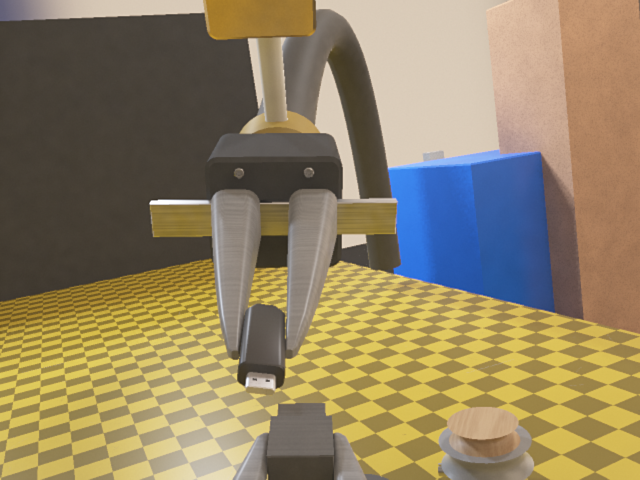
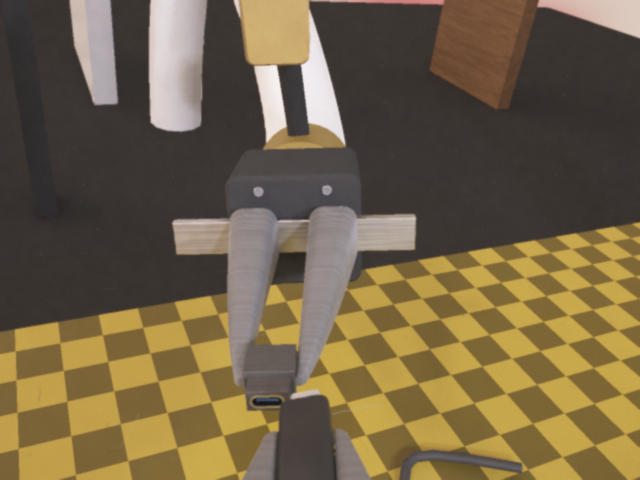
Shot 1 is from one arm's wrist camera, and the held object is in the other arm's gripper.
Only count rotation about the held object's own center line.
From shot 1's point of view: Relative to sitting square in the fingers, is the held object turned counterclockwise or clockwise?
Clockwise
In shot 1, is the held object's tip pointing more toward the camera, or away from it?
Toward
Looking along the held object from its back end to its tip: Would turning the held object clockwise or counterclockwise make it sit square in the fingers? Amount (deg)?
Clockwise, 9°
